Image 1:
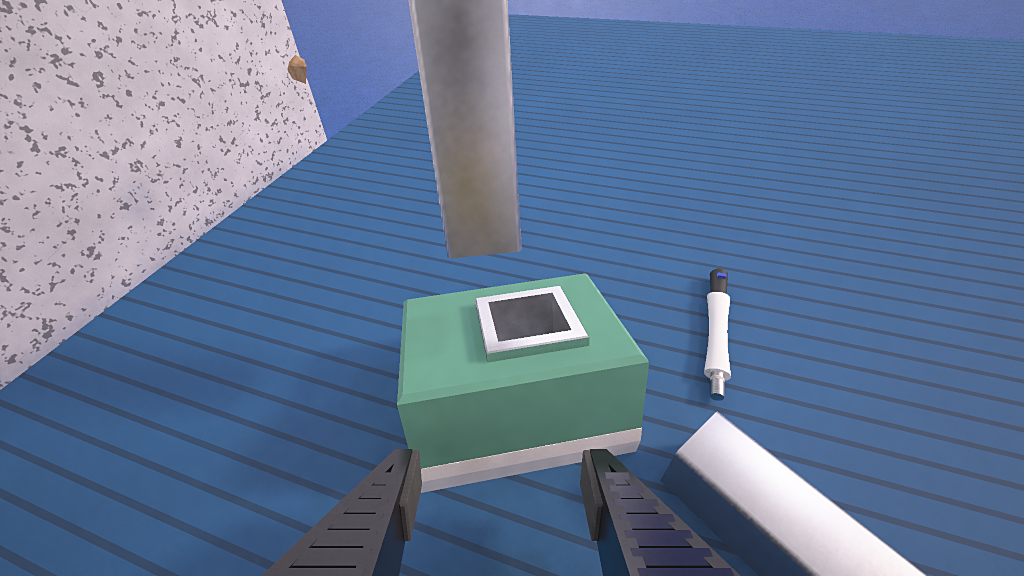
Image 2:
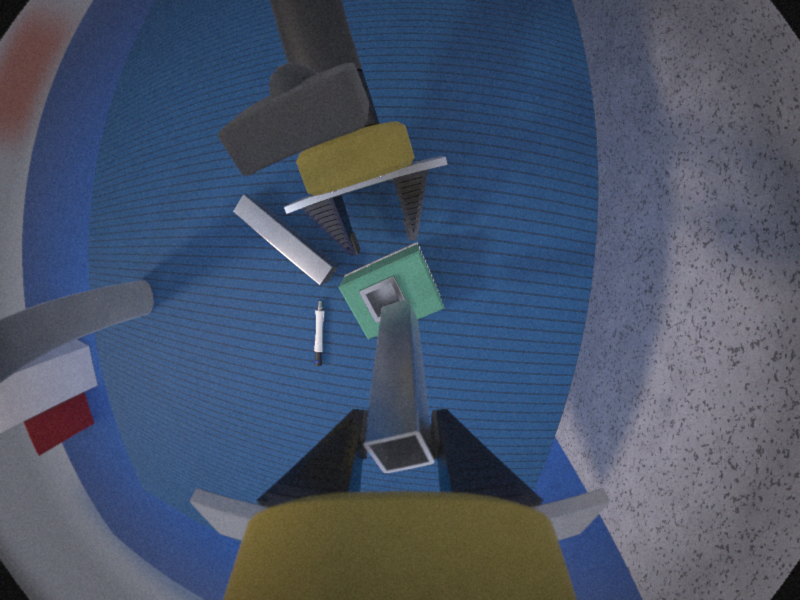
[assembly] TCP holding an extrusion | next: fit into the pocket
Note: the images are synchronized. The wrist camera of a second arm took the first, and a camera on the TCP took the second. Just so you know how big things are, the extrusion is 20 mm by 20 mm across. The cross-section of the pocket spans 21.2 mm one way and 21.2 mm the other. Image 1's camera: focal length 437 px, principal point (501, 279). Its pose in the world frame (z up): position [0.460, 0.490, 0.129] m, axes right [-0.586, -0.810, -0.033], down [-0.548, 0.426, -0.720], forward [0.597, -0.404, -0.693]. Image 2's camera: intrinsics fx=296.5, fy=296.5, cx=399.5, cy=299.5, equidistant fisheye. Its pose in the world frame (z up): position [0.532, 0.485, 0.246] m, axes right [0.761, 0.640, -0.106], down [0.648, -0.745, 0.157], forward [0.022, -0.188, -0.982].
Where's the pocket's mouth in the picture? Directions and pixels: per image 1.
(527, 315)
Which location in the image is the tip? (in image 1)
(483, 239)
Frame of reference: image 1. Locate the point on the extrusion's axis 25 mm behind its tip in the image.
(473, 150)
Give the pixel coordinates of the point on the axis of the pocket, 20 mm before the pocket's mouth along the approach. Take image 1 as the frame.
(524, 256)
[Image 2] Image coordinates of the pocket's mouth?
(384, 300)
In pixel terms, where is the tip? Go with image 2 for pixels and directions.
(400, 315)
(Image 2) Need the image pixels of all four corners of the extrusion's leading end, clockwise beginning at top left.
(380, 307), (409, 297), (418, 323), (391, 332)
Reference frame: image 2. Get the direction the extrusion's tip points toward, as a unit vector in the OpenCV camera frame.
[0.00, -0.38, 0.92]
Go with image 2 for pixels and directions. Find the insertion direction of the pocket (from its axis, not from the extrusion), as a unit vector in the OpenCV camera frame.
[0.00, -0.38, 0.92]
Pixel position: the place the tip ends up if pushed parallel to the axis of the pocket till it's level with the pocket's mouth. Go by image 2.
(400, 301)
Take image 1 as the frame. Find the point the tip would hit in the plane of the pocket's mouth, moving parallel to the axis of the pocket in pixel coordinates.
(490, 310)
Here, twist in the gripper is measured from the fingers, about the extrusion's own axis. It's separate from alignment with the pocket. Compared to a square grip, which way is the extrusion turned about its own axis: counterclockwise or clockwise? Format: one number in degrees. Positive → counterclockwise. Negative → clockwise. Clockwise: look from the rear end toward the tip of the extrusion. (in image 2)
20
